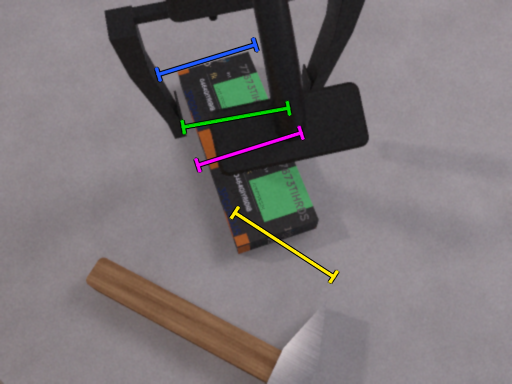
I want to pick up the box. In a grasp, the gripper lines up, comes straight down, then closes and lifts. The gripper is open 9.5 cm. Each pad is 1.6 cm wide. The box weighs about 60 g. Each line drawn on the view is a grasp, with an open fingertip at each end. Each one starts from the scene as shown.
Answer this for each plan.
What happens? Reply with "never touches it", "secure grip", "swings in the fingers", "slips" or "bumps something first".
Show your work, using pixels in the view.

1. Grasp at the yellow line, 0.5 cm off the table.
Open fingertips: (234, 212) and (333, 276)
Way in: a finger hits the box at (227, 213).
Answer: bumps something first

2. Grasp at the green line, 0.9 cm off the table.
Open fingertips: (183, 127) and (288, 108)
Way in: clear.
The fingers overlap it by 1.2 cm from their tips.
Width at the pads: 6.9 cm
Once gripped, the pads press on it about 5° from head-on.
Weight: about 60 g
Center of mass: (243, 146), 3.1 cm horizontally from the middle of where it's gripped
The pads can hold that.
Answer: secure grip

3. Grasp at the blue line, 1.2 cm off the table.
Open fingertips: (158, 74) and (255, 44)
Way in: clear.
Between the pads: nothing. They close 0.1 cm to the side of it.
Answer: never touches it
